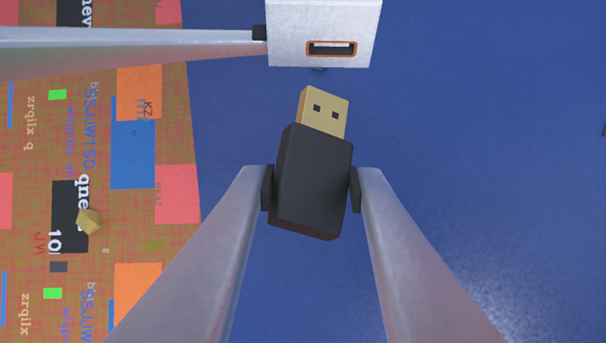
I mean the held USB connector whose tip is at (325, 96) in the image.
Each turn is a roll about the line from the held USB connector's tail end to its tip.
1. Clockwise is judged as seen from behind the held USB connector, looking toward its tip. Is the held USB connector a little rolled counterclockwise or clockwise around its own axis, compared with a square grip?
clockwise

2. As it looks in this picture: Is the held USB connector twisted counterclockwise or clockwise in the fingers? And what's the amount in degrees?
clockwise, 26 degrees

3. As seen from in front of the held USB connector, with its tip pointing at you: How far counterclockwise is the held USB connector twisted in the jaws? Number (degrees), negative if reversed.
26

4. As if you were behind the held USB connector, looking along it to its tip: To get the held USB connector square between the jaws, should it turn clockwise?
no
